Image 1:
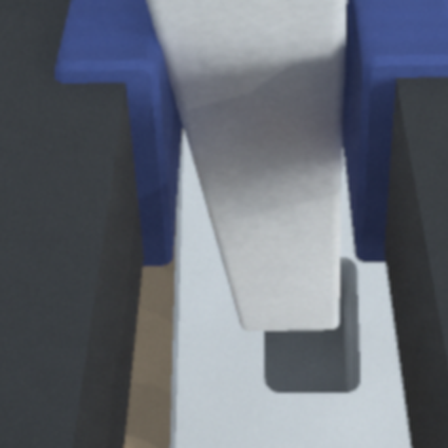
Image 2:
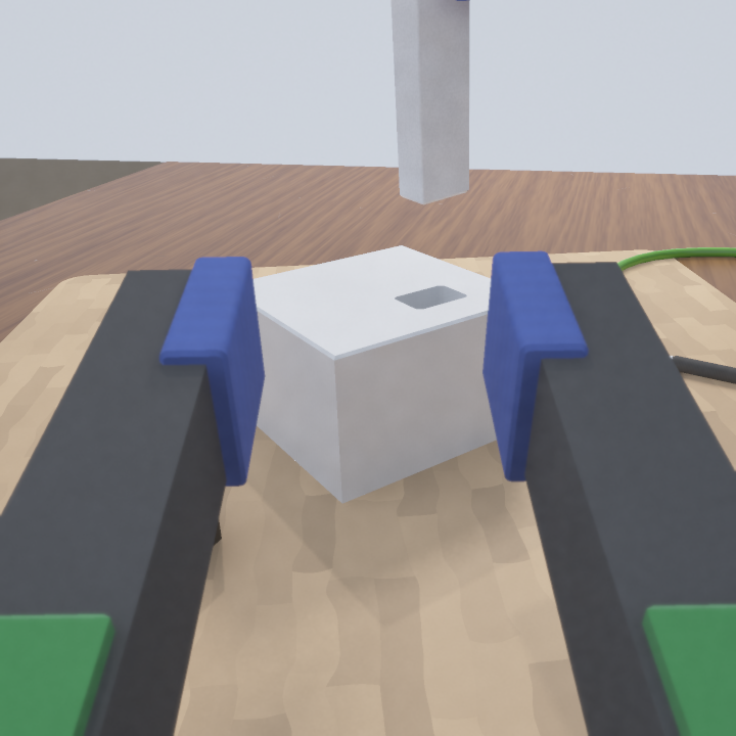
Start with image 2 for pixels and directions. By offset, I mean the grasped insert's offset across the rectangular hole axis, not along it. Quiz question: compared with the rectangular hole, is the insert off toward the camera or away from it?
Toward it

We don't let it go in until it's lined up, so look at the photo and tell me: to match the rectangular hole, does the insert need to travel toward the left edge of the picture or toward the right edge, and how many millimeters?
Toward the left edge, 1.2 mm

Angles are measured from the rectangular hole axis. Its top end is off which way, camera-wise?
Toward the camera.

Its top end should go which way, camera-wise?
Away from the camera.
